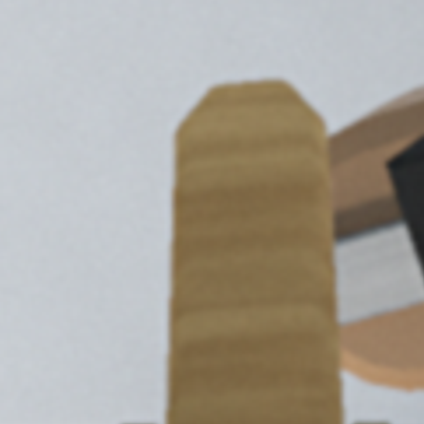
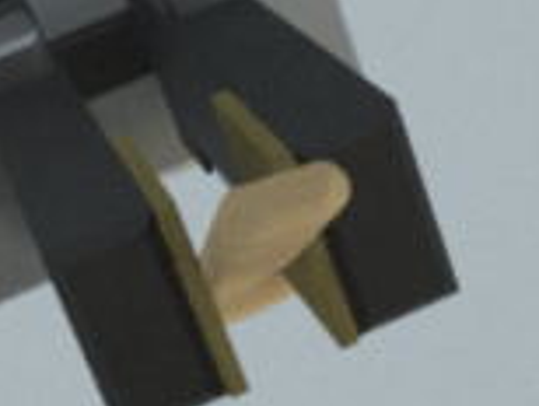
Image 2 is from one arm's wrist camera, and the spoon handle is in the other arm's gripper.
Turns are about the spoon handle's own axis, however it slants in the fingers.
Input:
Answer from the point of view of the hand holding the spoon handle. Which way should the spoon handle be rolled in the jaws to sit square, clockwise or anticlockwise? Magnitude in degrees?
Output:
5° clockwise

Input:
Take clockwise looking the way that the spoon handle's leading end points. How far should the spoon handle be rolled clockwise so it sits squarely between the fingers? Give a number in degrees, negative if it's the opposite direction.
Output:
+5

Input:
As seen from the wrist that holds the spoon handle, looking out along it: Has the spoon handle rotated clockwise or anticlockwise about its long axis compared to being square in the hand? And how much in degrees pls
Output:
5° anticlockwise

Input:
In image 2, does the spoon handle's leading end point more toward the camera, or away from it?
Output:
toward
